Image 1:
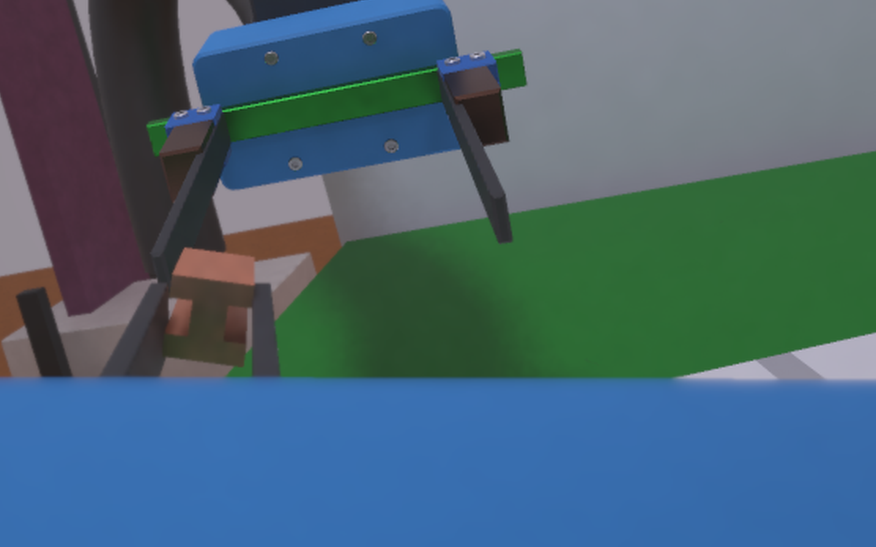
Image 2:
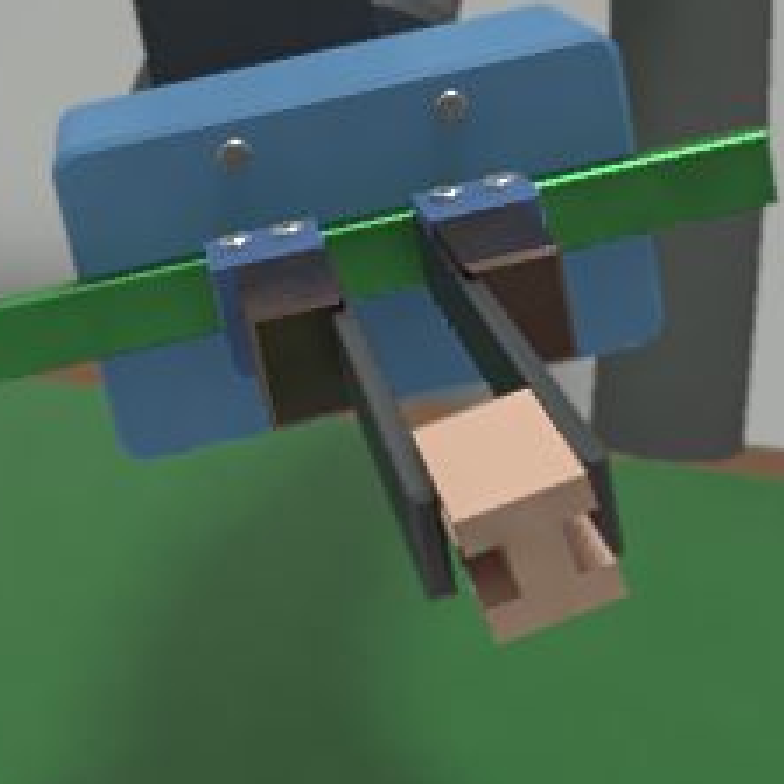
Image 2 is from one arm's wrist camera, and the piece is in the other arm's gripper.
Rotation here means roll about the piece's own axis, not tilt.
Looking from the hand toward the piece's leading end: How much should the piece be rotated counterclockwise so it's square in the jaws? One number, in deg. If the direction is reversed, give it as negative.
8
